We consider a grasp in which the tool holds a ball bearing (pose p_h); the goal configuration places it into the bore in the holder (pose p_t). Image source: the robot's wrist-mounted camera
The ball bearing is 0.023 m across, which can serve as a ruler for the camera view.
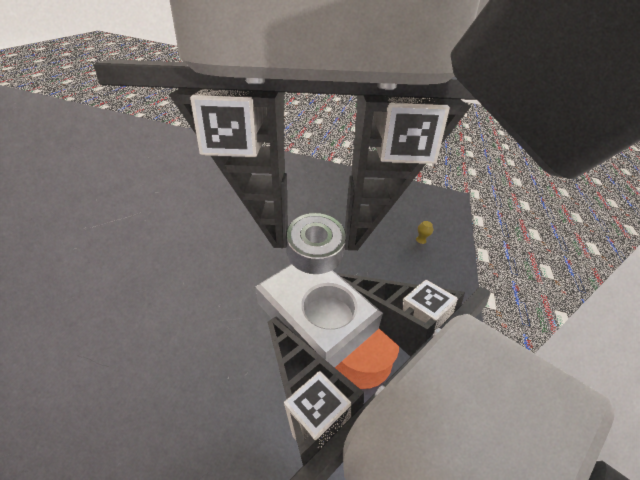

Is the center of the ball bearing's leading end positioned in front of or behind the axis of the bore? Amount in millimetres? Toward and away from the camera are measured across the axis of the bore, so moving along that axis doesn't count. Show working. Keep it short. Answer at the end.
Leading end at [315, 250], bore at [329, 304]
Gap along the axis ≈ 31.2 mm
Pushed straight in, it lands at [313, 297]
Its miss has a component of 6.6 px away from the viewer
Scale that way ≈ 1.77 px/mm
Offset = 6.6 / 1.77 = 3.7 mm
Final answer: 3.7 mm behind
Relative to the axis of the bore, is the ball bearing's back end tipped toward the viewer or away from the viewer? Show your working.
If it were straight, the ball bearing would be seen about 44° from end-on
It's seen about 38° from end-on
Its back end leans 44 - 38 = 6° toward the viewer, so its leading end points away from the viewer
Final answer: toward
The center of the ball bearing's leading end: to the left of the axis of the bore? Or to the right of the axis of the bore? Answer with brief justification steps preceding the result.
Leading end at [315, 250], bore at [329, 304]
Gap along the axis ≈ 31.2 mm
Pushed straight in, it lands at [313, 297]
Its miss has a component of 16.3 px to the left
Scale that way ≈ 2.15 px/mm
Offset = 16.3 / 2.15 = 7.6 mm
Final answer: left
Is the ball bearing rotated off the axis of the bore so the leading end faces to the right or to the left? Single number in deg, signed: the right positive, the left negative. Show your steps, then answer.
Leading end at [315, 250]
10 mm back along its center line: [316, 234]
If it were straight, that would be at [315, 232]
The difference has a component of 0.9 px to the right
At about 2.61 px/mm, that's 0.9 / 2.61 = 0.3 mm
Its back end leans asin(0.3 / 10) = 2° that way, so its leading end points to the left
Final answer: -2
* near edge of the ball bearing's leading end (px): [312, 274]
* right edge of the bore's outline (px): [355, 306]
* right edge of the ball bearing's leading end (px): [343, 253]
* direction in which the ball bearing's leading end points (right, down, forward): [-0.06, 0.64, 0.77]
